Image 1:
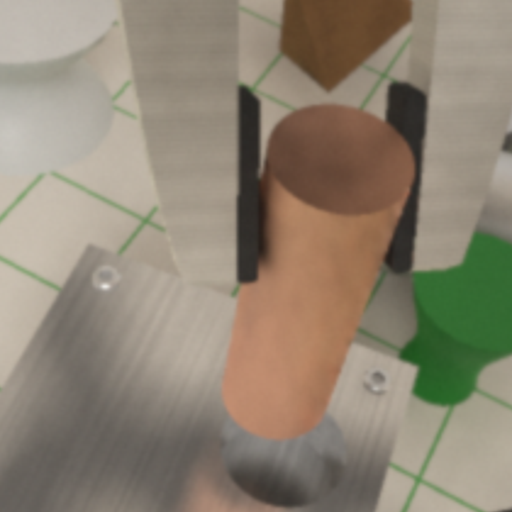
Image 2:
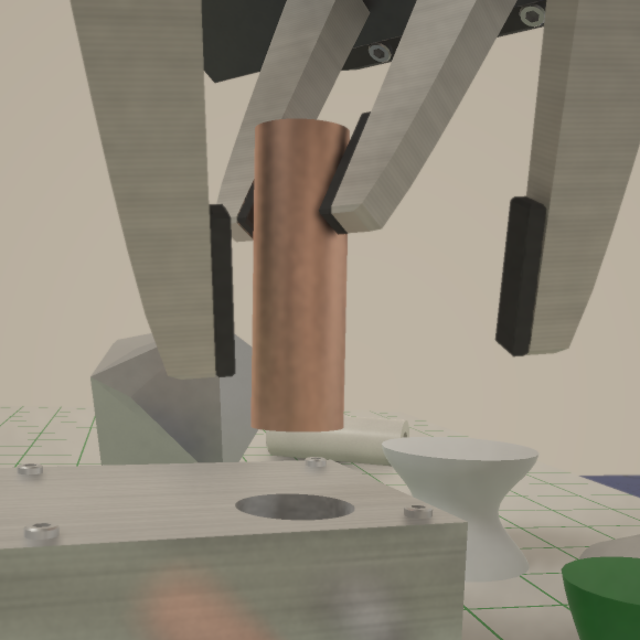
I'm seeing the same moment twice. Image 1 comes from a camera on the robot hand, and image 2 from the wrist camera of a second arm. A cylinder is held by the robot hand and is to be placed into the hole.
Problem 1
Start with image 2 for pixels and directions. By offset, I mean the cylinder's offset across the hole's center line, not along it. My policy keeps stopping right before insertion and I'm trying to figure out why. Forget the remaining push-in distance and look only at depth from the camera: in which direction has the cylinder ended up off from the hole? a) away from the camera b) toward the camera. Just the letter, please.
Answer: a
